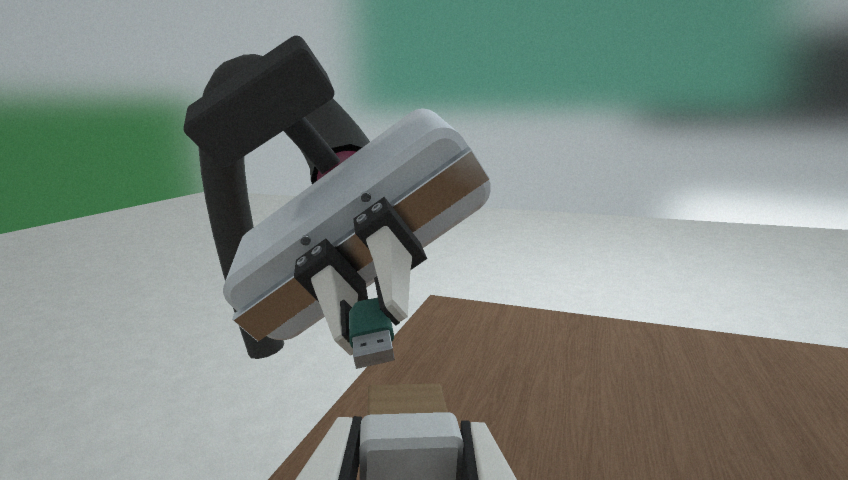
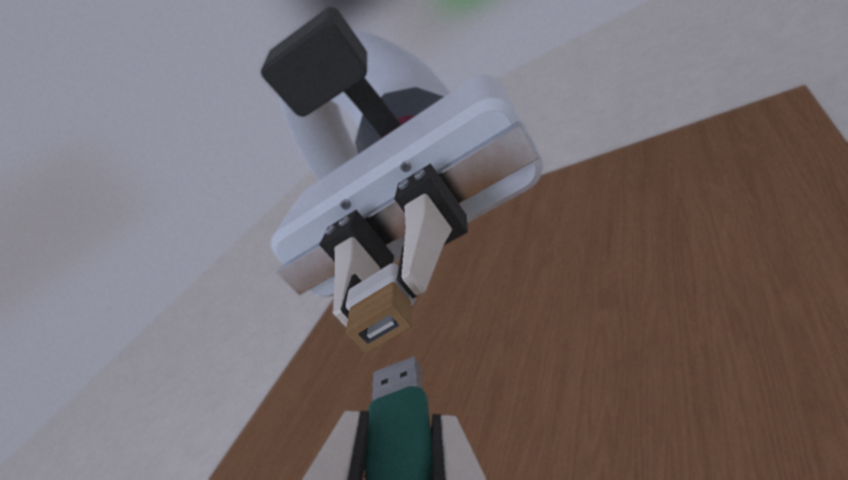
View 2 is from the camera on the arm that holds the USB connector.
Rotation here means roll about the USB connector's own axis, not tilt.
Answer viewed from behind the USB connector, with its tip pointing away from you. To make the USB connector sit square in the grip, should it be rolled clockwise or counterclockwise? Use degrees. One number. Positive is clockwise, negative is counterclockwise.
26.5
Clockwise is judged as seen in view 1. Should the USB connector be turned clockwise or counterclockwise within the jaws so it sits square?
Counterclockwise
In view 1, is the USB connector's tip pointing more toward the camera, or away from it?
Toward
